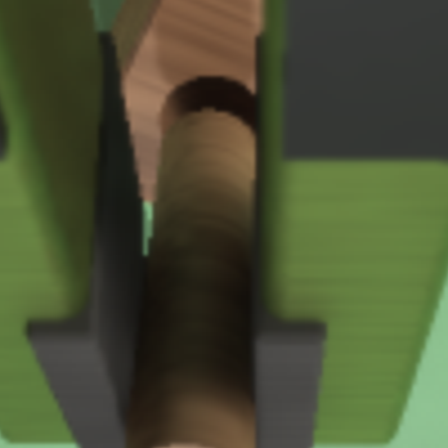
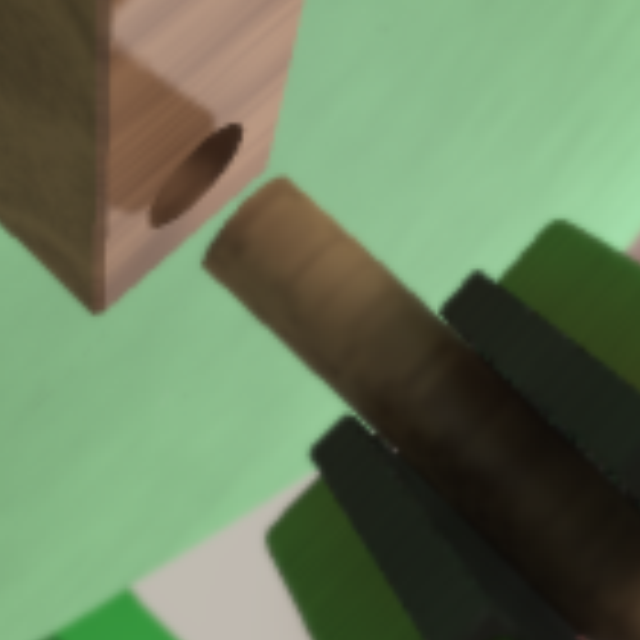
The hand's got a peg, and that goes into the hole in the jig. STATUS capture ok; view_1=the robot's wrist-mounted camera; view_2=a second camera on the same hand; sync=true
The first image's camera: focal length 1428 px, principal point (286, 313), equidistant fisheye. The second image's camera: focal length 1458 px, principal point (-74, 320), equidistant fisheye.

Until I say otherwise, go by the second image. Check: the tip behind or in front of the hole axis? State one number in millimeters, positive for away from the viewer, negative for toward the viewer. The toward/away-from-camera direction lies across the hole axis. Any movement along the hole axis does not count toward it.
0.5
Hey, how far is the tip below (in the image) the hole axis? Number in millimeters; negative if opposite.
0.1
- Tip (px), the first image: (209, 153)
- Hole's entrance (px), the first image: (212, 122)
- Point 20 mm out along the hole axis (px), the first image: (205, 221)
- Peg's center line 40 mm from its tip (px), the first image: (193, 394)
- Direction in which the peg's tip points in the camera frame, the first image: [-0.01, -0.61, 0.79]
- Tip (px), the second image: (245, 222)
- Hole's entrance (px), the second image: (196, 176)
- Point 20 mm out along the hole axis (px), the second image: (364, 331)
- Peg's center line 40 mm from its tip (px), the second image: (584, 547)
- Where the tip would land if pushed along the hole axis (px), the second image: (196, 178)
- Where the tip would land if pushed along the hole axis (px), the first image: (211, 126)
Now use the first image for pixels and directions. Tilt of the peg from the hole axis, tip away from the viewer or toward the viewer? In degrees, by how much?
0°
